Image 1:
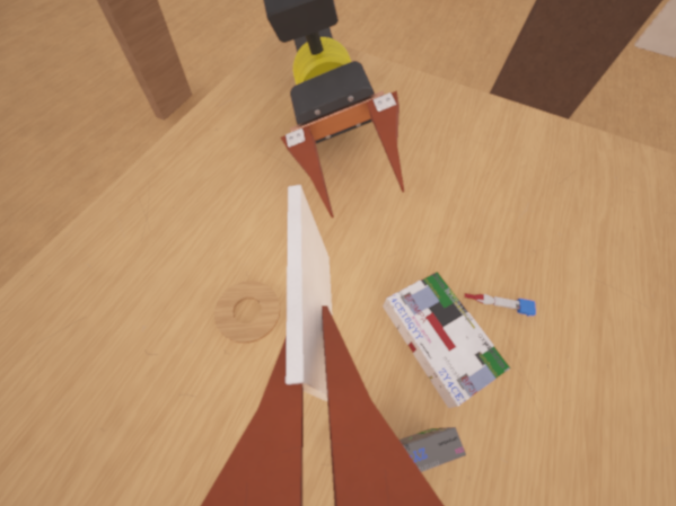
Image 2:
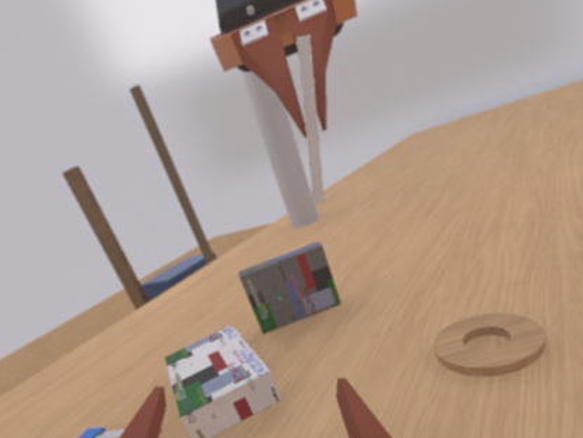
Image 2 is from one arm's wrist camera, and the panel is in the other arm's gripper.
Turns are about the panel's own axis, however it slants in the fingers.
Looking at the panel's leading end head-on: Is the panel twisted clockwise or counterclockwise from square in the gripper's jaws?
Clockwise
